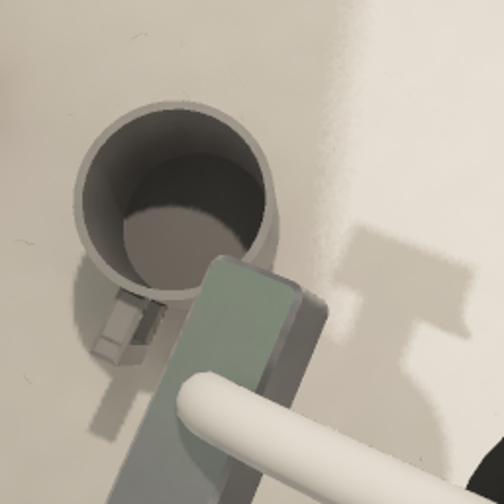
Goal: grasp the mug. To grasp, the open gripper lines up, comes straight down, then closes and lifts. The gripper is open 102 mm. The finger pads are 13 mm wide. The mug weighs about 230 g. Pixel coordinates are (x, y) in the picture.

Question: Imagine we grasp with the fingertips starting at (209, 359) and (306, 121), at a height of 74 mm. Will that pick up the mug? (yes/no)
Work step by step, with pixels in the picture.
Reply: Way in: clear.
The fingers overlap it by 24 mm from their tips.
They meet a corner or a slope.
That's too steep for friction to hold.
Answer: no
